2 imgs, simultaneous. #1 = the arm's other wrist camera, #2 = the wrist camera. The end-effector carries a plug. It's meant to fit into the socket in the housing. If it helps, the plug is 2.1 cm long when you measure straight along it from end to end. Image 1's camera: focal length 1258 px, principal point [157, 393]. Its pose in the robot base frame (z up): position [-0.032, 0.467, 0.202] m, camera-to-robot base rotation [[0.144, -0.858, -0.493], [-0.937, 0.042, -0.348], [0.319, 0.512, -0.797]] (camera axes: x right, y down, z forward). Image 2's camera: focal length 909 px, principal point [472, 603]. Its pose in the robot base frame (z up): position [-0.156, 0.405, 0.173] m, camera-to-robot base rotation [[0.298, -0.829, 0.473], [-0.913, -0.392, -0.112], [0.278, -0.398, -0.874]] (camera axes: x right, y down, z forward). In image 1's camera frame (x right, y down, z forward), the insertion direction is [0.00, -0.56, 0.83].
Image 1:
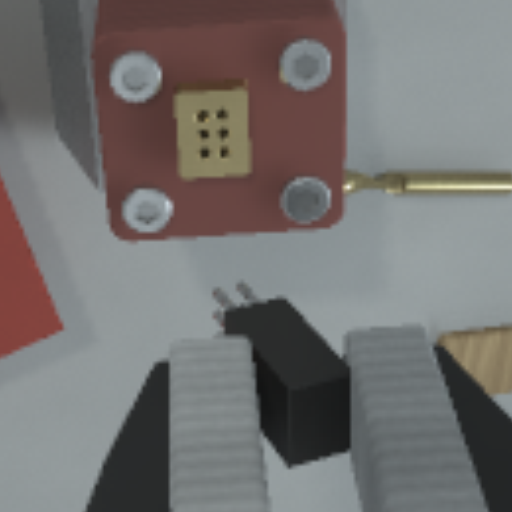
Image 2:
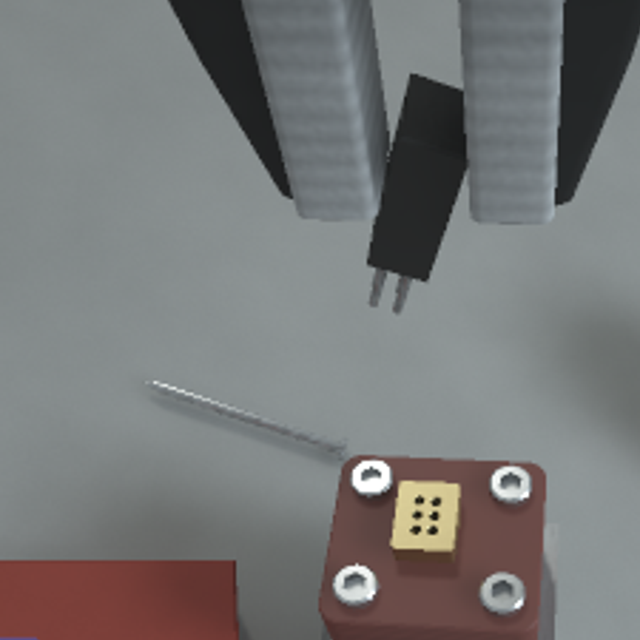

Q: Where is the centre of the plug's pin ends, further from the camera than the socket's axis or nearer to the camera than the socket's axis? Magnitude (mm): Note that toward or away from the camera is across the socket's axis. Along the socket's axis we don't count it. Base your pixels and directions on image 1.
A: 0.0 mm
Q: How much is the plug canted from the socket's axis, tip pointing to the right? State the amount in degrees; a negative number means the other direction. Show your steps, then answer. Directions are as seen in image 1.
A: Tip at [229, 311]
20 mm back along its center line: [315, 415]
If it were straight, that would be at [240, 428]
The difference has a component of 76.2 px to the right
At about 11.54 px/mm, that's 76.2 / 11.54 = 6.6 mm
Its back end leans asin(6.6 / 20) = 19° that way, so its tip points to the left
Answer: -19
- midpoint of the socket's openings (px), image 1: [213, 134]
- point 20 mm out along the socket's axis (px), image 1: [219, 202]
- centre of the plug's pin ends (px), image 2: [388, 288]
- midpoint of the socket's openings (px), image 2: [425, 515]
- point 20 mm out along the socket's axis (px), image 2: [412, 434]
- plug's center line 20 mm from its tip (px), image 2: [436, 125]
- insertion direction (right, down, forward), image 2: [0.04, 0.44, 0.90]
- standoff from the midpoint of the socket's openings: 45.1 mm
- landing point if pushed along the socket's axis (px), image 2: [426, 515]
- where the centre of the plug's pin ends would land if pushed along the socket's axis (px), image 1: [213, 134]
